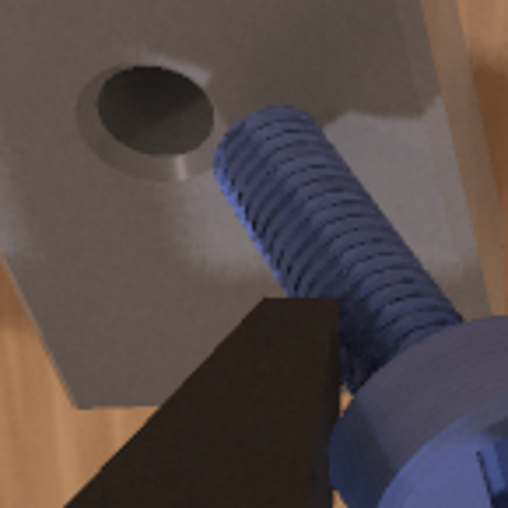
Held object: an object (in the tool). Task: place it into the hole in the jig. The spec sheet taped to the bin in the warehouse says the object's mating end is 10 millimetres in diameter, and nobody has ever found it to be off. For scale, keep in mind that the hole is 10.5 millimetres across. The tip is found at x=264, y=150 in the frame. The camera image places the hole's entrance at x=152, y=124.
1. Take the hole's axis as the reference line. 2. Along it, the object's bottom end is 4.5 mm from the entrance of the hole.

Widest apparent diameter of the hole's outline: 120 px
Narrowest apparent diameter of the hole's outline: 88 px
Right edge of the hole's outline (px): x=211, y=136
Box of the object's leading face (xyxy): [211, 104, 316, 195]
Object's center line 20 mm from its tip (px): x=369, y=303
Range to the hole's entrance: 14.0 cm
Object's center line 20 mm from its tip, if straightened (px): x=238, y=326
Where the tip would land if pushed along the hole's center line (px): x=270, y=116
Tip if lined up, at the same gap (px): x=144, y=158
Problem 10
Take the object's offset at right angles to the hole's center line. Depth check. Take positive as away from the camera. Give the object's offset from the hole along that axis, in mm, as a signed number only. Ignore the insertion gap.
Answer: -3.7
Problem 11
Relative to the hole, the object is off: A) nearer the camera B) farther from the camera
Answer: A
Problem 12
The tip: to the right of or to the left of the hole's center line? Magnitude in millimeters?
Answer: 9.8 mm right
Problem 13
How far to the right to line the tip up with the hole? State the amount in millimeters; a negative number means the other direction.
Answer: -9.8
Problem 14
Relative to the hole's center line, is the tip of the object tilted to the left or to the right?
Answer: Left
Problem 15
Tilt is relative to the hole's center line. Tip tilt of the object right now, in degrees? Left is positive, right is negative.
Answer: +28°
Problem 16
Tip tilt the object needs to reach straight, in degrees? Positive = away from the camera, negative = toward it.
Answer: -8°
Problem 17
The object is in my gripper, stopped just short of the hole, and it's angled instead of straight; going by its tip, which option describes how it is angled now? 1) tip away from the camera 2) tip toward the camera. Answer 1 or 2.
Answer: 1
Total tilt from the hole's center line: 29 degrees
